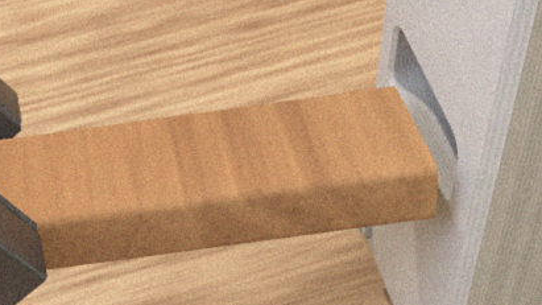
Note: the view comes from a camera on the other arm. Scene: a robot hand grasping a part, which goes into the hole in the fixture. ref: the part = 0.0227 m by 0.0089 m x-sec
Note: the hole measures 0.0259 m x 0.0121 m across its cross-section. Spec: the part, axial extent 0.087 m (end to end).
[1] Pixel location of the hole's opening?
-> [420, 111]
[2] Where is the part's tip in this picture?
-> [413, 149]
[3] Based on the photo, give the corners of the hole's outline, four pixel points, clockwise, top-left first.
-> [395, 21], [458, 146], [446, 205], [388, 81]
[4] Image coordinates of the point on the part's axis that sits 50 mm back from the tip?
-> [63, 197]
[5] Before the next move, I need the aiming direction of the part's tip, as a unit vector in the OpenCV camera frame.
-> [0.99, -0.13, -0.02]
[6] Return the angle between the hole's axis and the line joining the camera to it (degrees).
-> 72°
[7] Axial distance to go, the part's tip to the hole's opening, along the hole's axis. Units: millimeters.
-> 3.0 mm
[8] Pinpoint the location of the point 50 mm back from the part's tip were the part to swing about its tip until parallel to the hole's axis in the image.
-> [65, 213]
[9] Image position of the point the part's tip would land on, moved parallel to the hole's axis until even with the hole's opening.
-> [434, 145]
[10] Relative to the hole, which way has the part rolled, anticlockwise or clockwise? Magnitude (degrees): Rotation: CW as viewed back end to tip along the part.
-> anticlockwise, 14°
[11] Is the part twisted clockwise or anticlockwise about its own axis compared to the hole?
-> anticlockwise
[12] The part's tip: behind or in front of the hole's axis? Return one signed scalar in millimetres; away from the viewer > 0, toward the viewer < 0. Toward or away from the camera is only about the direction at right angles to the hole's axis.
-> -3.3
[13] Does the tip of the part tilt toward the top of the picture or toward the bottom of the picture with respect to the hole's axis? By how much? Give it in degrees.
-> down, 3°
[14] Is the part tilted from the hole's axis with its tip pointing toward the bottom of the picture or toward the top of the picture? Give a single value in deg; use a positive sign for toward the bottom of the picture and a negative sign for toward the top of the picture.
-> 3
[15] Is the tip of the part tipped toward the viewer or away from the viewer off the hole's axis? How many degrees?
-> toward, 3°
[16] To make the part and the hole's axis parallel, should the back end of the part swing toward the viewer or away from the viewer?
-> toward
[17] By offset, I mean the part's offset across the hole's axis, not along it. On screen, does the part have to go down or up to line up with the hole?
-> Up
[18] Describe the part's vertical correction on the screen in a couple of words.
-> Move it up
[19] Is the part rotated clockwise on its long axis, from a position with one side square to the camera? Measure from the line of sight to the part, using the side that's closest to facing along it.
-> yes
